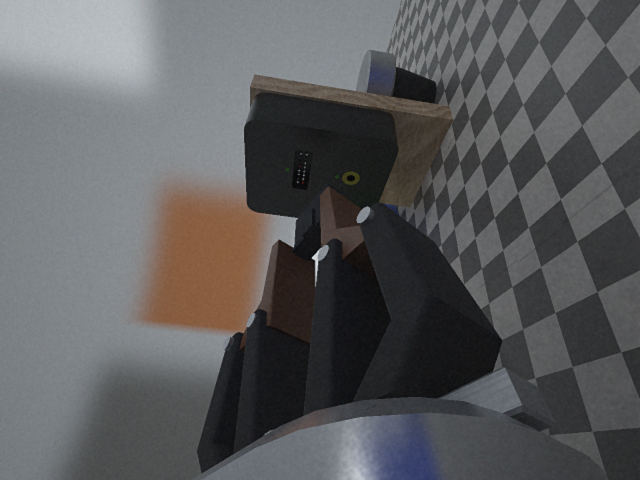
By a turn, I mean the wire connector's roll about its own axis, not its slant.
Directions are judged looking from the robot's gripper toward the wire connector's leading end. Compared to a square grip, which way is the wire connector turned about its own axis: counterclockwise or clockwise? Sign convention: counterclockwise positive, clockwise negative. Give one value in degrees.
3
